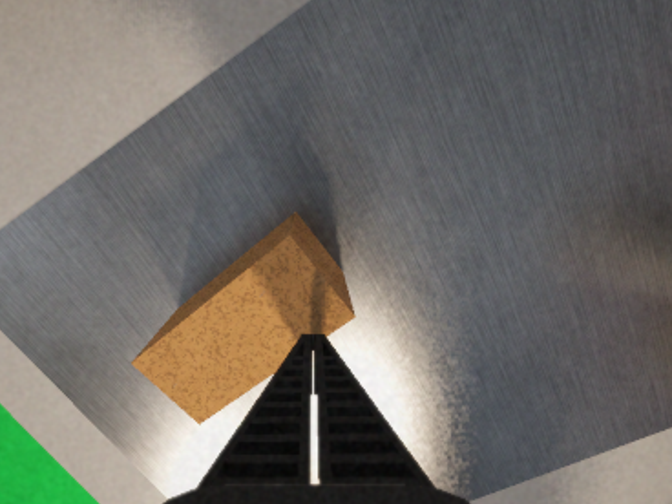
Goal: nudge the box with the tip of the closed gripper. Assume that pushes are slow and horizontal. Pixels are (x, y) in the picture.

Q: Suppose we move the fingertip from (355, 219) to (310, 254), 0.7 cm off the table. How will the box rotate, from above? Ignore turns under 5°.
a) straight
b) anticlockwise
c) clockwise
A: a
